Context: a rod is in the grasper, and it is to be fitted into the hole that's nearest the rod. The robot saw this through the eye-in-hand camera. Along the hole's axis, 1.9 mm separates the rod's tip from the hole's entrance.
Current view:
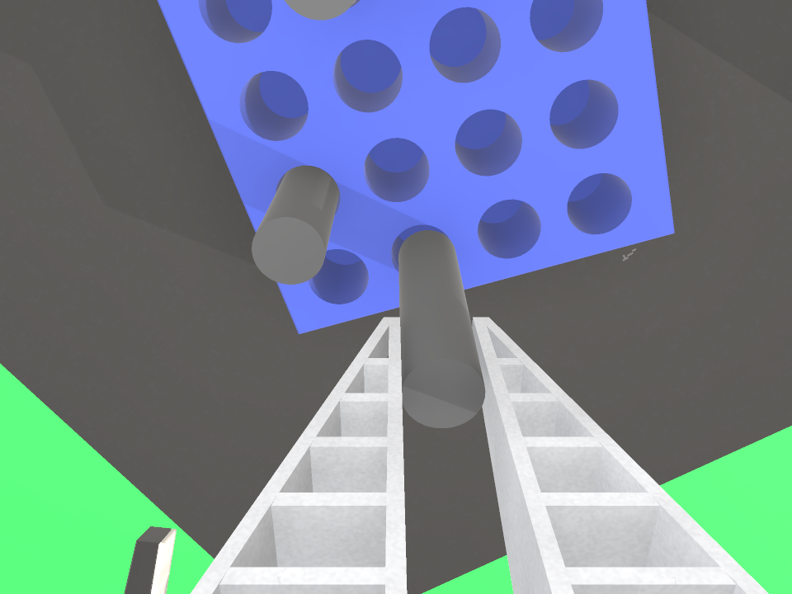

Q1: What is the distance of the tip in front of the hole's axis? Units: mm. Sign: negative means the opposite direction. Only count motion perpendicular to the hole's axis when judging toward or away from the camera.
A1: -0.5

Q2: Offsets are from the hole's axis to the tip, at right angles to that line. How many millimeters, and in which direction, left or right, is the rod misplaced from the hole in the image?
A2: 1.5 mm, right

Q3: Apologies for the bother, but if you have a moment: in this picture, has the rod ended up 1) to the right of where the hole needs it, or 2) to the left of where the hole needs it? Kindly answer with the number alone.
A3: 1
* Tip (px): (427, 257)
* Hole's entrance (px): (422, 253)
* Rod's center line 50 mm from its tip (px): (436, 337)
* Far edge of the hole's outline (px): (425, 281)
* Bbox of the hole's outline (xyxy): [391, 224, 453, 281]
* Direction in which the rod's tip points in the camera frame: [0.00, -0.45, 0.89]
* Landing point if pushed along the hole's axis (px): (427, 254)
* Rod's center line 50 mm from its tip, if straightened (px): (436, 337)
